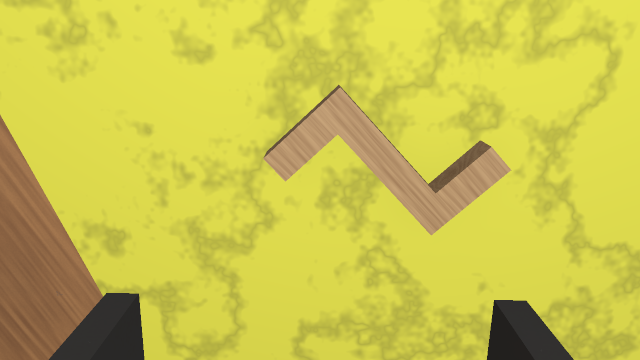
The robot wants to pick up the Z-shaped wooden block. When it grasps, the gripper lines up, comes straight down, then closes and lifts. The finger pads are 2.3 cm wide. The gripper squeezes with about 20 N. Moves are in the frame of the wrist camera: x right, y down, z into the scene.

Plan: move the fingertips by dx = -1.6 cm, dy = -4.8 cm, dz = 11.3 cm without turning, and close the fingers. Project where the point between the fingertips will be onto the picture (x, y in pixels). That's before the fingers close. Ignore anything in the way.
[283, 161]

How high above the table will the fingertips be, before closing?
0.9 cm

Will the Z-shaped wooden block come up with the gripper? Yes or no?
No

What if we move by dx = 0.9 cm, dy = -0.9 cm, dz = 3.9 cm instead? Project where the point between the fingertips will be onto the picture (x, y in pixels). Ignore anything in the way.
[343, 272]

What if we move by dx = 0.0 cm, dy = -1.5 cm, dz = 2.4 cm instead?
[316, 263]
